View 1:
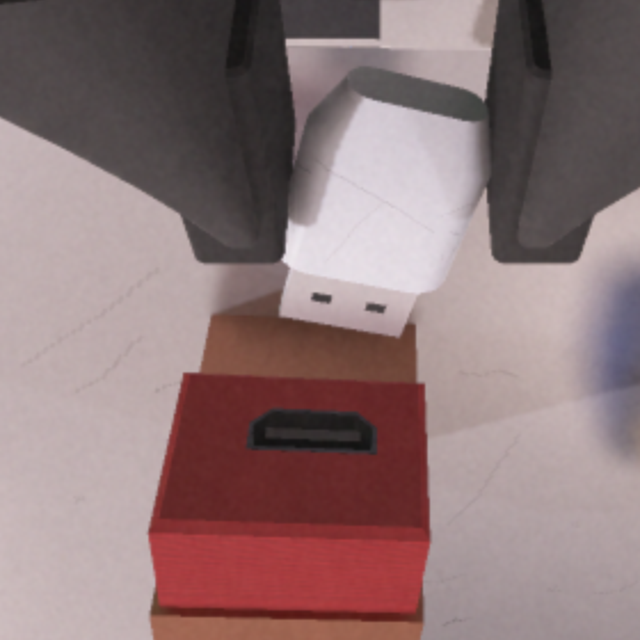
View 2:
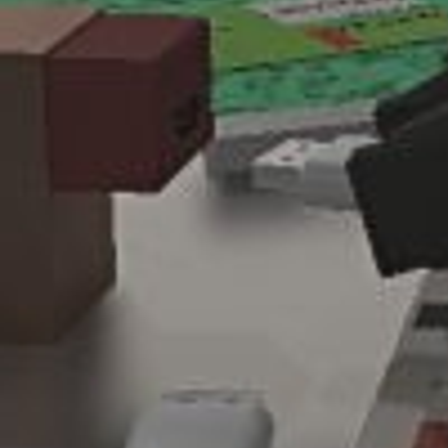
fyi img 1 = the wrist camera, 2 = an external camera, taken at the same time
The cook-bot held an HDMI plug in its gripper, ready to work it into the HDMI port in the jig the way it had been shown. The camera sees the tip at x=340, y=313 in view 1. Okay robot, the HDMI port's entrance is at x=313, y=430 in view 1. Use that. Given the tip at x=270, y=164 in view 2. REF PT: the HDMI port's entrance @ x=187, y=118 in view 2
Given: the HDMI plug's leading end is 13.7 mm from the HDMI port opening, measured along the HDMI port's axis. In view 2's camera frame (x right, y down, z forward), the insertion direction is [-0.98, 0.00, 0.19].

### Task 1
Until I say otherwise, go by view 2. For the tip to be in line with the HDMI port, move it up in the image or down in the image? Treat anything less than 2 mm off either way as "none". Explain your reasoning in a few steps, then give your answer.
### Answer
Tip at x=270, y=164, HDMI port at x=187, y=118
Gap along the axis ≈ 13.7 mm
Pushed straight in, it lands at x=184, y=162
Its miss has a component of 44.4 px down in the image
Scale that way ≈ 6.49 px/mm
Offset = 44.4 / 6.49 = 6.8 mm
Answer: up
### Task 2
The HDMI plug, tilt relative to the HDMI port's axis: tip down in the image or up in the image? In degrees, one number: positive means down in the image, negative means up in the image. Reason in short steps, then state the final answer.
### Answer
Tip at x=270, y=164
10 mm back along its center line: x=329, y=171
If it were straight, that would be at x=333, y=166
The difference has a component of 4.7 px down in the image
At about 6.57 px/mm, that's 4.7 / 6.57 = 0.7 mm
Its back end leans asin(0.7 / 10) = 4° that way, so its tip points up in the image
Answer: -4
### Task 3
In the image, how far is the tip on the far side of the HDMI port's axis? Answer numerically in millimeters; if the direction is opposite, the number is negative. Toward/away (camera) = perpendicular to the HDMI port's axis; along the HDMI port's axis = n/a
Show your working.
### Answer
View 2: tip at x=270, y=164, HDMI port at x=187, y=118
View 1: tip at x=340, y=313, HDMI port at x=313, y=430
Let g be the gap along the axis, d the offset away from view 2's camera, and s the offset downward in view 2
s ≈ 6.8 mm
In view 2 it looks 13.0 mm out along the axis: 0.96 g + 0.27 d = 13.0
In view 1 it looks 2.5 mm across the axis (right is positive): -0.96 d + 0.29 s = 2.5
Solving: g = 13.7 mm, d = -0.6 mm
Answer: -0.6
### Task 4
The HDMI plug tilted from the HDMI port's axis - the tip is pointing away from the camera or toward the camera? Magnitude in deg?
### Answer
away, 10°
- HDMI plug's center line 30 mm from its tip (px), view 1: x=414, y=107
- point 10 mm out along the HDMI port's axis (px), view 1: x=315, y=378
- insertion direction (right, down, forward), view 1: [-0.10, 0.79, 0.61]
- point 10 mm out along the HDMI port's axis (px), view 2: x=249, y=119
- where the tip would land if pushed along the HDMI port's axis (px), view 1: x=335, y=386
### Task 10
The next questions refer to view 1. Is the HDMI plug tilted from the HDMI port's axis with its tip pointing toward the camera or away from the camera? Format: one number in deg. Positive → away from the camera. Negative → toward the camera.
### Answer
-1
